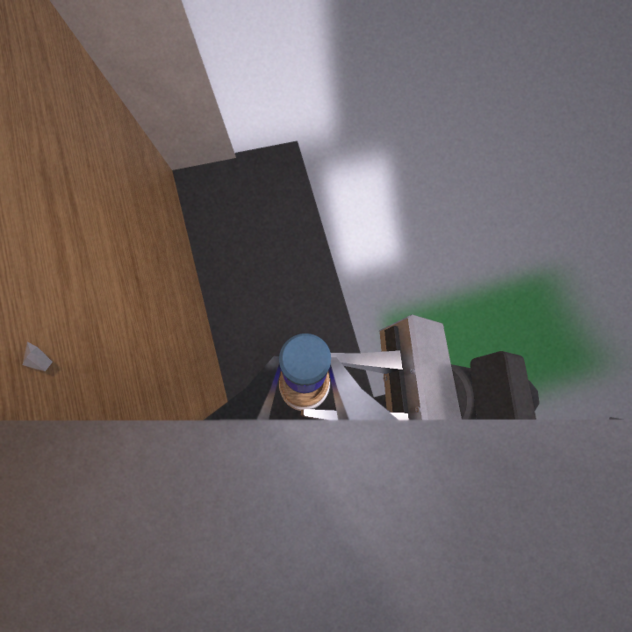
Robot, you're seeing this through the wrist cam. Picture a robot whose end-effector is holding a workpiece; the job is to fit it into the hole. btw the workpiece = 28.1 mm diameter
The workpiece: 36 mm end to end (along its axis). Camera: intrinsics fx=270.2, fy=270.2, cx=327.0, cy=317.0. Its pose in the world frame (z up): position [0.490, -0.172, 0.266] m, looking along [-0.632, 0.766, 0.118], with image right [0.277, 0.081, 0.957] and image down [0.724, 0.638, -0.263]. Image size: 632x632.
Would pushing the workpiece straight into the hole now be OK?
Yes. It's lined up and straight, so guide it straight in.
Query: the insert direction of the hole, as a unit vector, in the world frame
[-0.30, 0.95, -0.08]
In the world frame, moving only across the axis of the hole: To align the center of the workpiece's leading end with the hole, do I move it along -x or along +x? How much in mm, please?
0.0 mm
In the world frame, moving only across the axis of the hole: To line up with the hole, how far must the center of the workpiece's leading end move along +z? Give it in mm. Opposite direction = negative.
0.0
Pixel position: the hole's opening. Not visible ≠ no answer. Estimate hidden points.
[304, 379]
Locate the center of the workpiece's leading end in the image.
[304, 372]
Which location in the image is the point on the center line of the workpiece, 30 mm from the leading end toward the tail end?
[305, 359]
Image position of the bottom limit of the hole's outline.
[304, 399]
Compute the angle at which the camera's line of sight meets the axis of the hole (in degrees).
11 degrees
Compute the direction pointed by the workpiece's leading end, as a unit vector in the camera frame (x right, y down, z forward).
[-0.08, 0.41, 0.91]
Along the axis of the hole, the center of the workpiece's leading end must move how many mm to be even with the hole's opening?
Hard to tell when looking along the axis: probably 20 to 41 mm. A look from the side would settle it.
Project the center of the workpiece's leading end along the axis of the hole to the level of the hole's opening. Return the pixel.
[304, 379]
